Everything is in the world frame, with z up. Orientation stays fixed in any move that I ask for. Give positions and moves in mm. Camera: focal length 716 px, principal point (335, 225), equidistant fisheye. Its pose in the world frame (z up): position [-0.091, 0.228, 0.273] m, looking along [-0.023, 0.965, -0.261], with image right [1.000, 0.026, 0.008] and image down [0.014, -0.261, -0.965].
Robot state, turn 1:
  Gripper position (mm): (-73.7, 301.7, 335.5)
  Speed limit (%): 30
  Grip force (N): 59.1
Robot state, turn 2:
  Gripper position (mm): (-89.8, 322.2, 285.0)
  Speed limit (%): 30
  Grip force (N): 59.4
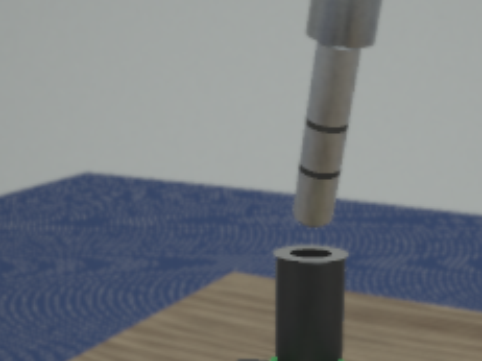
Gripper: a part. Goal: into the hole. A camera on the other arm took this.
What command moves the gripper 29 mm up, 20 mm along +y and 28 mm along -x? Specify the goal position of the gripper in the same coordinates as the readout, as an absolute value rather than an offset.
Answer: (-117.8, 342.2, 314.0)
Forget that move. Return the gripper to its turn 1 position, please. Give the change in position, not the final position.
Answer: (16.1, -20.5, 50.5)
